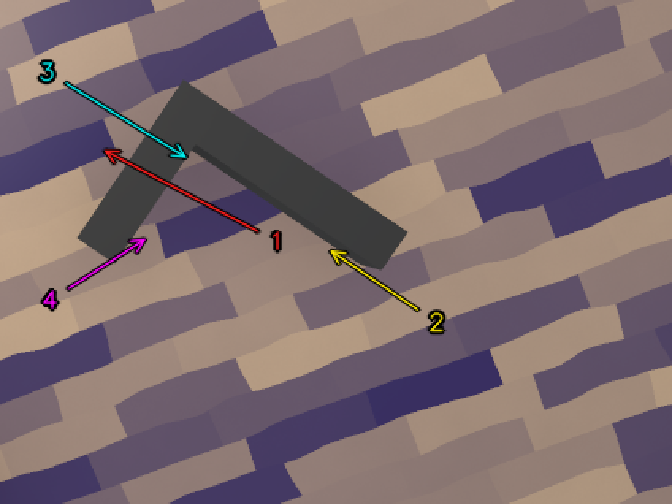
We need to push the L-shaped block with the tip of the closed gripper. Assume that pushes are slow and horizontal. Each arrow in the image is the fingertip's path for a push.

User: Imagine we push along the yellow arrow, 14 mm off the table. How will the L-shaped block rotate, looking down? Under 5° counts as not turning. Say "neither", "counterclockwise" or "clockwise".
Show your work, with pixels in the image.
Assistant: The push goes from (417, 309) to (331, 251).
In the image, it goes mostly left.
The center of mass is at (227, 182).
The push's line passes through the center of mass.
Pushing left, through the center of mass, slides it with almost no turn.
Answer: neither
